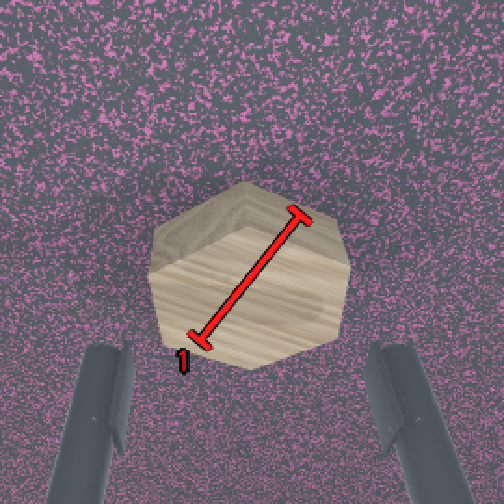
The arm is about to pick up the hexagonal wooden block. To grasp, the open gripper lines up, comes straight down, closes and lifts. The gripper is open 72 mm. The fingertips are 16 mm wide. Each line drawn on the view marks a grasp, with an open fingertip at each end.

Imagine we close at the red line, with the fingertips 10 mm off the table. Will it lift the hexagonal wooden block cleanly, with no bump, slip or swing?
Yes
